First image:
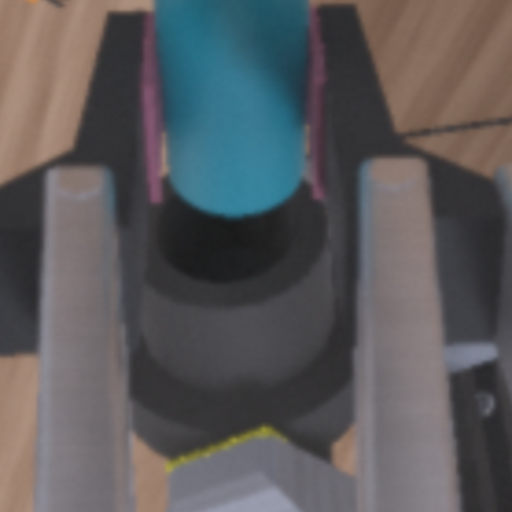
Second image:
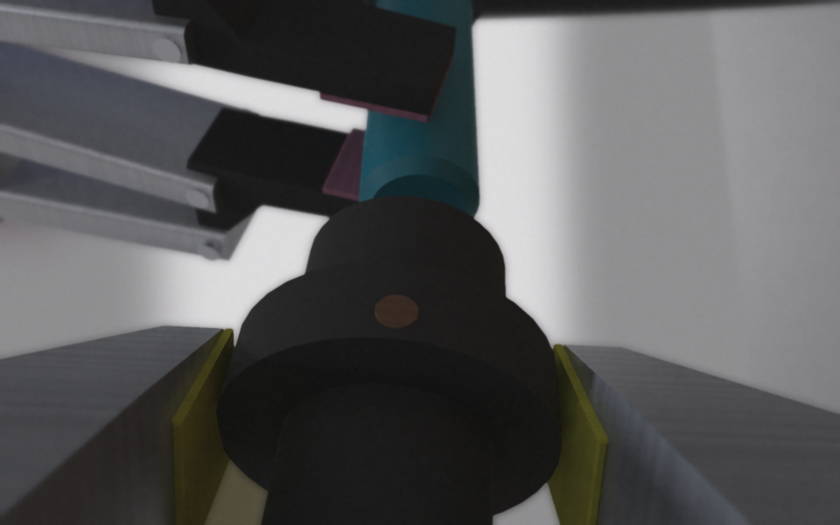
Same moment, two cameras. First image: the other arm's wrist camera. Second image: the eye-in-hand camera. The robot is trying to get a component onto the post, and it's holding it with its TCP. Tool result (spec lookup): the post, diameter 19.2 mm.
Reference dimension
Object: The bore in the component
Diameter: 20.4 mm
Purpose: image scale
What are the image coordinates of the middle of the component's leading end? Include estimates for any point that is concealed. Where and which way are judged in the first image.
[226, 227]
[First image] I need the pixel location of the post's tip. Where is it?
[236, 169]
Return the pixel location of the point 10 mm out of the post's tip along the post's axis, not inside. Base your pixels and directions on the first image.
[237, 214]
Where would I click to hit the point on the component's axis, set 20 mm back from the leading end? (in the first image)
[237, 314]
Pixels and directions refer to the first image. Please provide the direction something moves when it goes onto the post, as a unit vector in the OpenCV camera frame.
[-0.03, -0.73, -0.68]
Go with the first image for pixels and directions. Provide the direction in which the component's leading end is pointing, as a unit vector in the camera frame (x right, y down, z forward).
[-0.10, -0.76, -0.64]
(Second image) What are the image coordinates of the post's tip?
[419, 210]
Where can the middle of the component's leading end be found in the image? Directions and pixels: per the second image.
[407, 269]
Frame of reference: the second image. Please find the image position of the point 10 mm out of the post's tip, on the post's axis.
[418, 258]
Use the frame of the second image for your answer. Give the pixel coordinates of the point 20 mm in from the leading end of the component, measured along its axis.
[395, 377]
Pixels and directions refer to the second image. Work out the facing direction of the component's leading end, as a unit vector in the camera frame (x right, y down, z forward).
[0.07, -0.71, 0.70]
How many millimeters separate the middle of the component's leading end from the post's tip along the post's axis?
10.8 mm
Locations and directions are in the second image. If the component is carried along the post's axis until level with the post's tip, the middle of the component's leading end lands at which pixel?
[409, 217]
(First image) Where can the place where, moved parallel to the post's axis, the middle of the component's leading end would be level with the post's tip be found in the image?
[224, 178]
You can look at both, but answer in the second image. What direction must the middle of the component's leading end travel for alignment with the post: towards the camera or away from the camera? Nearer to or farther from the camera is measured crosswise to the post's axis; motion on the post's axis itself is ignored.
towards
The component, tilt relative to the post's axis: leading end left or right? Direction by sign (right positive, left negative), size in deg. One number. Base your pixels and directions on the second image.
3
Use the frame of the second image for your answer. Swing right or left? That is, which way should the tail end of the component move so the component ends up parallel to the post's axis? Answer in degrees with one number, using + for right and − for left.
3
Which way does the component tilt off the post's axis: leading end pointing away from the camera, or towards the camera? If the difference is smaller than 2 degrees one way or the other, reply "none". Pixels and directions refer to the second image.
away
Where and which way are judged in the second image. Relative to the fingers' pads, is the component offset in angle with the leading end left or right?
right
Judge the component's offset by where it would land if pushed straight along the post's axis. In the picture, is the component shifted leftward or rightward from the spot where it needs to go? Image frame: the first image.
It's shifted leftward.
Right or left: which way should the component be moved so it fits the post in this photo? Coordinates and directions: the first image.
right
